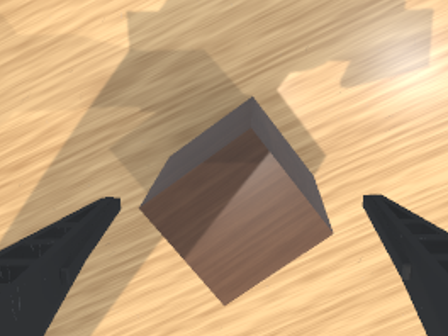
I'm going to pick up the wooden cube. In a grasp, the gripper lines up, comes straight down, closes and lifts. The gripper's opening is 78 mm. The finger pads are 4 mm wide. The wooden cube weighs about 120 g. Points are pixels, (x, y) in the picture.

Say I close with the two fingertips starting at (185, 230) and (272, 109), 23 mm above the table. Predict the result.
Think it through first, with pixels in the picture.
Way in: clear.
The fingers overlap it by 35 mm from their tips.
Width at the pads: 61 mm
Once gripped, the pads press on it about 20° from head-on.
Weight: about 120 g
Center of mass: (240, 189), 10 mm horizontally from the middle of where it's gripped
The pads can hold that.
Answer: It's held firmly, and lifts cleanly.
